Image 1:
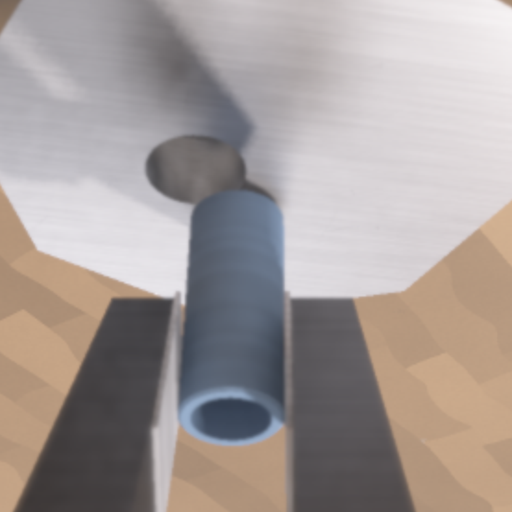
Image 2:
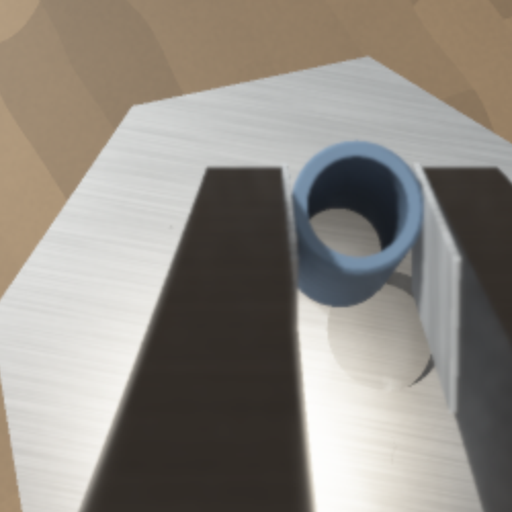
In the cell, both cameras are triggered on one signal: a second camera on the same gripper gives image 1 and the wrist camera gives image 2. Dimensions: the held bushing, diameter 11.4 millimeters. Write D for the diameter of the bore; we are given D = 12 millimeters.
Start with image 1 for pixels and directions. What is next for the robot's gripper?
Shift the held bushing 5.2 mm left and 7.5 mm closer to the camera. Then slide it straight in.
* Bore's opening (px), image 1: [195, 170]
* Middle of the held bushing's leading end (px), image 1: [237, 221]
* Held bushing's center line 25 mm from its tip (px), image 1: [231, 398]
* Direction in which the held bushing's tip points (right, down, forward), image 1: [0.00, -0.71, 0.70]
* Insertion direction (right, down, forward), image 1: [0.00, -0.71, 0.70]
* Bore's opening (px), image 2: [386, 329]
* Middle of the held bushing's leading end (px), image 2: [338, 250]
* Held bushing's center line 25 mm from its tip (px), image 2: [355, 210]
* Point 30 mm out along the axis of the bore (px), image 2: [418, 297]
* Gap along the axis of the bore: 1.2 mm
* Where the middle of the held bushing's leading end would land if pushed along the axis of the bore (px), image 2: [338, 252]
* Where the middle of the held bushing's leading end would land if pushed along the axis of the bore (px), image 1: [237, 214]
